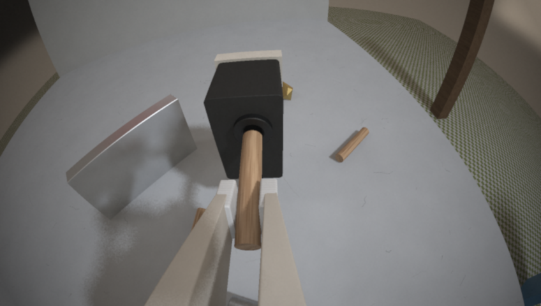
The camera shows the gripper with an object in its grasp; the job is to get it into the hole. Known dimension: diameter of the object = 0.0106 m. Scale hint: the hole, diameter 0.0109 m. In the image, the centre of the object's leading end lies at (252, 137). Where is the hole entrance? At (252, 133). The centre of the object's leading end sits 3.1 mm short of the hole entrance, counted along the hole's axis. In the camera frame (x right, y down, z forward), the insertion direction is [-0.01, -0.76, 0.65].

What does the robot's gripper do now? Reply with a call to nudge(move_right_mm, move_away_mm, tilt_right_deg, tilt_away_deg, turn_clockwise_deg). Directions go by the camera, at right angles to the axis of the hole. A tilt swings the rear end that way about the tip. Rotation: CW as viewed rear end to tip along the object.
nudge(-0.1, 0.0, 0, 0, 0)
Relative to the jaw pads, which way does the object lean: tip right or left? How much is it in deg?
0°
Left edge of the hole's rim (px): (242, 132)
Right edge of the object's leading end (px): (262, 137)
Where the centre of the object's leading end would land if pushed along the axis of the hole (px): (252, 133)
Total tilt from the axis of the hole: 0°
